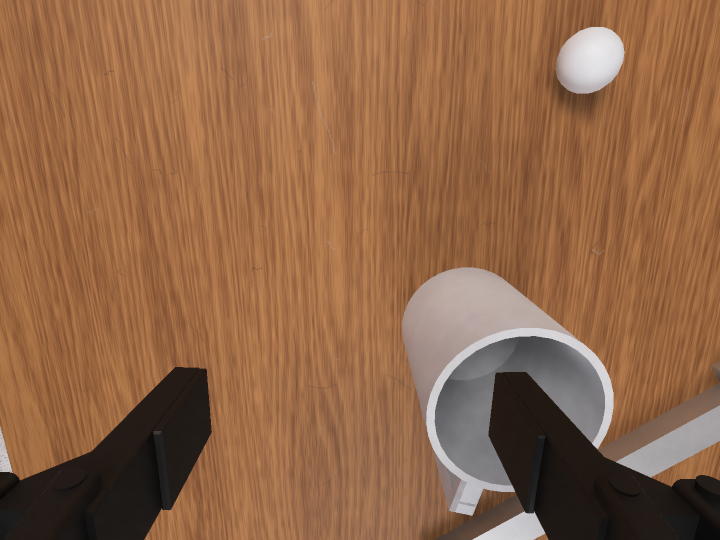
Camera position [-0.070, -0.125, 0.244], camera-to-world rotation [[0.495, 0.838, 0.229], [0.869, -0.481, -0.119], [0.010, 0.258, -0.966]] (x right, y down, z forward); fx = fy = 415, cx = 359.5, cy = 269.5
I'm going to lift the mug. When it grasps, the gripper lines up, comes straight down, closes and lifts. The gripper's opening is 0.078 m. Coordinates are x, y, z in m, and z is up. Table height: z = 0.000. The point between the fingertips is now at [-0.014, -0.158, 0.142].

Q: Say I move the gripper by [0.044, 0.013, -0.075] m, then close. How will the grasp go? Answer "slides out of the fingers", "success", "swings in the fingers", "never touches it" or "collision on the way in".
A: success
